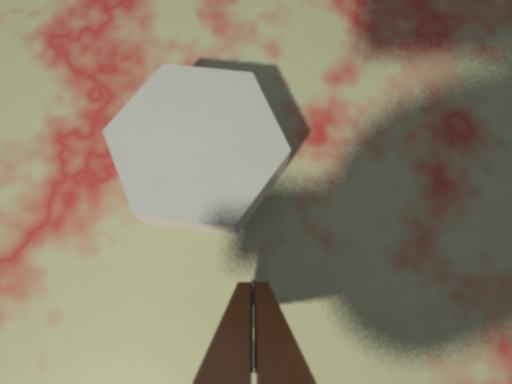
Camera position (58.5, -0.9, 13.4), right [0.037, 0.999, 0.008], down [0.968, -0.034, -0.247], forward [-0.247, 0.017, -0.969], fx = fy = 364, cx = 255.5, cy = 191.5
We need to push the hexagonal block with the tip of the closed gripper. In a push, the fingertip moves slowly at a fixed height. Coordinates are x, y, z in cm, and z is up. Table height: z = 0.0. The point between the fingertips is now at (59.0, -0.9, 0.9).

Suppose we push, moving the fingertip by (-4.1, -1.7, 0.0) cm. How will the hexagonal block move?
It slides along with almost no turn.

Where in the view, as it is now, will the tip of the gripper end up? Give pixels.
(202, 180)
